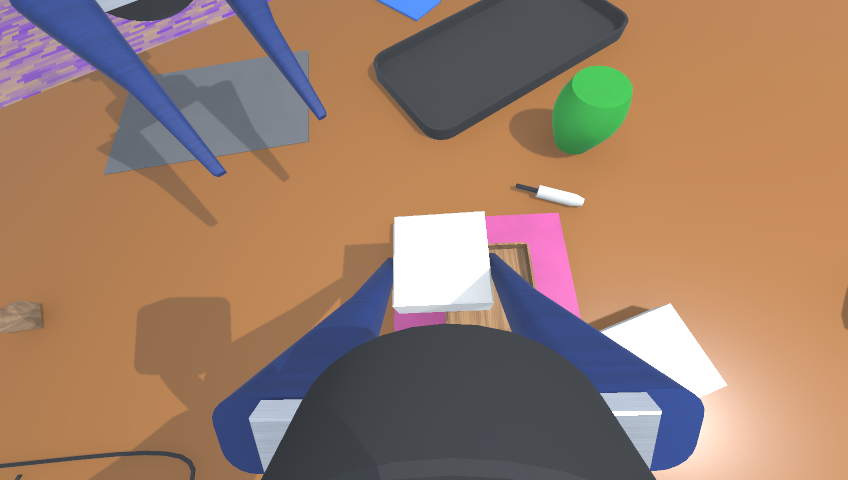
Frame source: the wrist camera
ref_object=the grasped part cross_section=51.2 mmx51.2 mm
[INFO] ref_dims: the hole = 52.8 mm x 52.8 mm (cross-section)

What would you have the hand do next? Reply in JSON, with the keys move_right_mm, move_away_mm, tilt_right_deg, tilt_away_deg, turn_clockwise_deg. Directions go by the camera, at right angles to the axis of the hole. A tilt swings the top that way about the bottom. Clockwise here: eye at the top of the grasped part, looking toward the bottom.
{"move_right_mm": 29.8, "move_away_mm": -0.3, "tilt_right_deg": 2, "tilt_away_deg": 1, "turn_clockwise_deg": 0}
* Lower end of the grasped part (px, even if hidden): (442, 268)
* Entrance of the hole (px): (489, 285)
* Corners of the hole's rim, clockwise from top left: (444, 247), (526, 243), (540, 328), (448, 331)
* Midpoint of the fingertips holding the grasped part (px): (441, 258)
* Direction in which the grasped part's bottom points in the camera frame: [0.10, 0.38, 0.92]
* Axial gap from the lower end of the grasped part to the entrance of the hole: 11.7 mm
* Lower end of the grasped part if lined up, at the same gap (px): (492, 280)
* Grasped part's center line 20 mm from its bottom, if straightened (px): (441, 257)
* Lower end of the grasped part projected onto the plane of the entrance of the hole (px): (442, 274)
